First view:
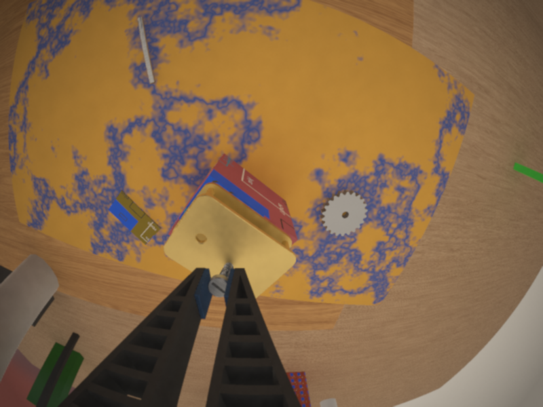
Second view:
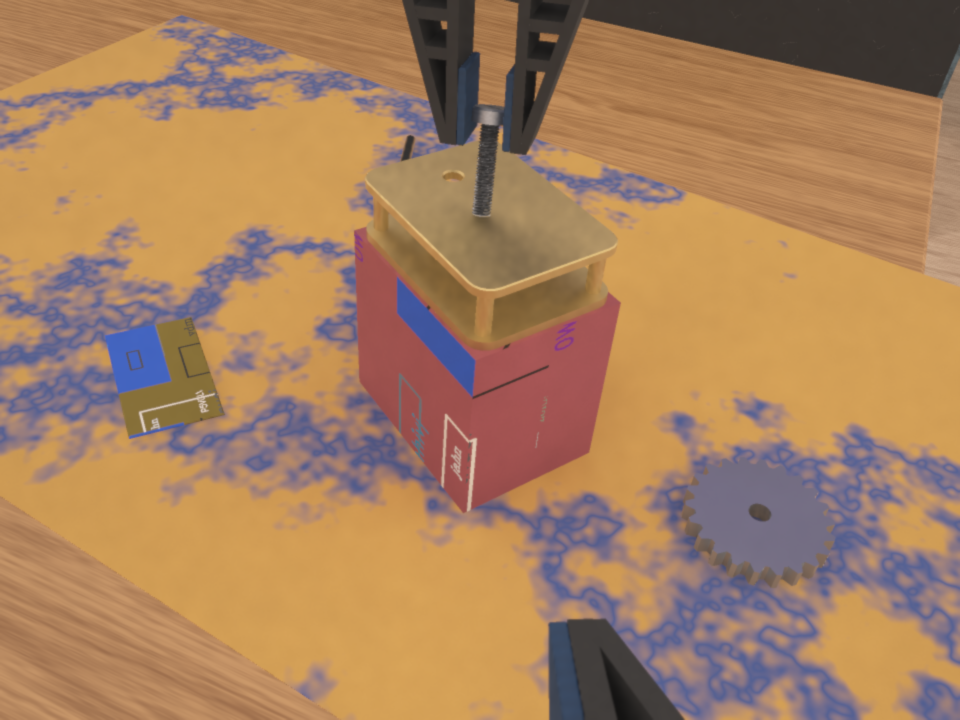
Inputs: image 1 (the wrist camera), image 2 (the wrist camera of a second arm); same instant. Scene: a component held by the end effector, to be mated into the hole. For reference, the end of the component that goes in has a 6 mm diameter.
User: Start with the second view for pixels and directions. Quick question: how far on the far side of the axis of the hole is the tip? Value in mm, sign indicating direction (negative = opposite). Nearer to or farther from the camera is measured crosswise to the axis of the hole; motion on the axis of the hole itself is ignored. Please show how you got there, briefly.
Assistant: The second view: tip at (481, 214), hole at (453, 175)
The first view: tip at (229, 266), hole at (200, 238)
Let g be the gap along the axis, d the offset away from the second view's camera, and s the offset to the right in the second view
s ≈ 9.5 mm
In the second view it looks -11.2 mm out along the axis: 0.86 g + 0.51 d - 0.01 s = -11.2
In the first view it looks 10.2 mm out along the axis: 0.57 g - 0.63 d - 0.53 s = 10.2
Solving: g = 0.9 mm, d = -23.3 mm
Answer: -23.3
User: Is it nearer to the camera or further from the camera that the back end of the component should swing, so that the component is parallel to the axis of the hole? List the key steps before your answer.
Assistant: If it were straight, the component would be seen about 57° from end-on
It's seen about 76° from end-on
Its back end leans 76 - 57 = 19° further from the camera, so its tip points nearer to the camera
Answer: nearer
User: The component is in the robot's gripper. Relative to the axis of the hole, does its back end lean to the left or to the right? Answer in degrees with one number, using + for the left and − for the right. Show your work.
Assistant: Tip at (481, 214)
30 mm back along its center line: (491, 114)
If it were straight, that would be at (487, 125)
The difference has a component of 3.4 px to the right
At about 3.47 px/mm, that's 3.4 / 3.47 = 1.0 mm
Its back end leans asin(1.0 / 30) = 2° that way, so its tip points to the left
Answer: -2
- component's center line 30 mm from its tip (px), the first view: (219, 286)
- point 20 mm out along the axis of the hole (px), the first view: (193, 259)
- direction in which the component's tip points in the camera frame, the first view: [-0.01, -0.07, 1.00]
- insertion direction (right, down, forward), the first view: [-0.06, -0.40, 0.92]
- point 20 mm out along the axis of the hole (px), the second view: (456, 119)
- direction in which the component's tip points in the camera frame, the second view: [-0.10, 0.92, 0.39]
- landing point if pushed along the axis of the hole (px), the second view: (480, 217)
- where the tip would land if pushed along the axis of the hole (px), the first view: (229, 265)
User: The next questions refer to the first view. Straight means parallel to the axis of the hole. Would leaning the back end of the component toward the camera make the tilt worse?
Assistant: Yes
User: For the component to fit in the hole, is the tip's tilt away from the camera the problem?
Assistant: Yes
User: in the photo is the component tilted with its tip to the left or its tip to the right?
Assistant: right
